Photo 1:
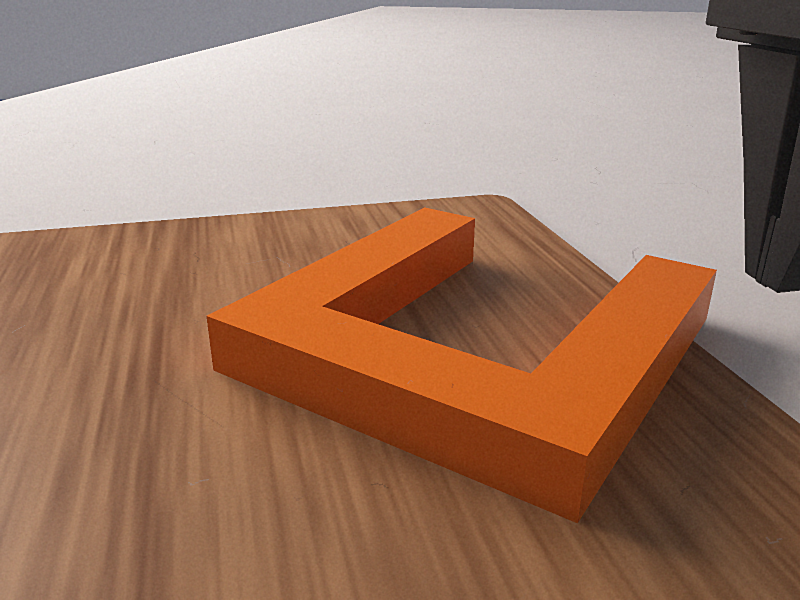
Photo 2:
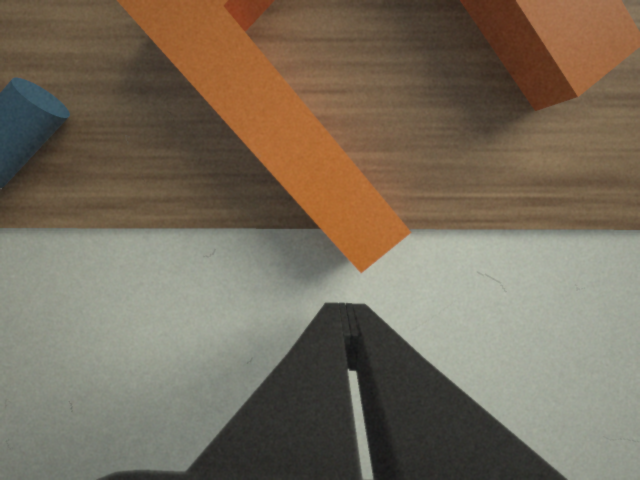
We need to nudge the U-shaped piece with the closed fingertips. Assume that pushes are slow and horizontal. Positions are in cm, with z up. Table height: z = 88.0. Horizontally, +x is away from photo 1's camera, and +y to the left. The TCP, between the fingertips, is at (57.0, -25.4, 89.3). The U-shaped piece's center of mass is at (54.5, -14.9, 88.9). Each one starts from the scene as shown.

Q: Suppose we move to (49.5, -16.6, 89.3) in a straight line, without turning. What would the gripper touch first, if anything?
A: The U-shaped piece

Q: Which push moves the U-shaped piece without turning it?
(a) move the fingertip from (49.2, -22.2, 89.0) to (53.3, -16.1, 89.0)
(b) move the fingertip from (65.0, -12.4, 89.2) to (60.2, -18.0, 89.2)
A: (a)

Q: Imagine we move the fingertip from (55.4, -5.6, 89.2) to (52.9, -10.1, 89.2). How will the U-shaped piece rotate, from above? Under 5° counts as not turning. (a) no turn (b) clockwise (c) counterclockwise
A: c

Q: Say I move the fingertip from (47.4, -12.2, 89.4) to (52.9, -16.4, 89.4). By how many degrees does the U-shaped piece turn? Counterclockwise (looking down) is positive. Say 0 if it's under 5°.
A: 20

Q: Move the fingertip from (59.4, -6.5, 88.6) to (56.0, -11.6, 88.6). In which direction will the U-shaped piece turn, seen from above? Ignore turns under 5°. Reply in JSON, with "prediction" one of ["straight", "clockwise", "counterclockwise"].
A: {"prediction": "straight"}

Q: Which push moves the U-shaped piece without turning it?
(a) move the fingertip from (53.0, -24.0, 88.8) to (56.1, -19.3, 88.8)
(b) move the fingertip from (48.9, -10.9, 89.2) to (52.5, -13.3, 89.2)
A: (b)
